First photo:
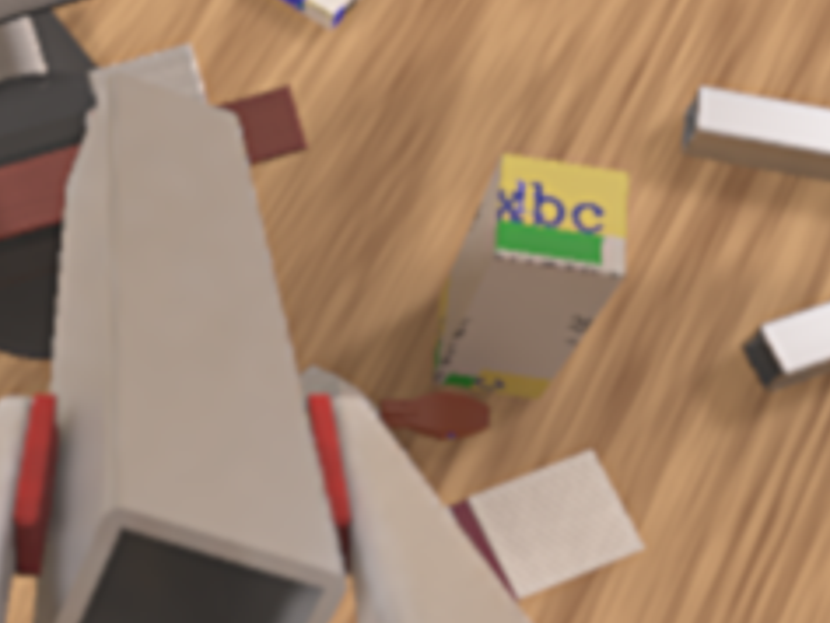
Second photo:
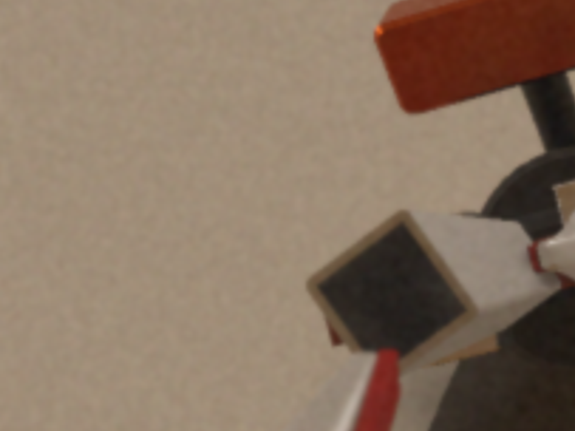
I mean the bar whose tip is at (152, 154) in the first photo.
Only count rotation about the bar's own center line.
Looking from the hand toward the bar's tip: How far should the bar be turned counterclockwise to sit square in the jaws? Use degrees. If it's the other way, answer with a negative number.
22
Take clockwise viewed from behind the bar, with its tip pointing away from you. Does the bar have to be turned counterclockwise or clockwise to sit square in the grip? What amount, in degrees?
Counterclockwise, 22 deg
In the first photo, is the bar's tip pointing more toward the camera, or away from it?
Away
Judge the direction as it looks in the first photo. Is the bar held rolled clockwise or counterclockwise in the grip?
Clockwise
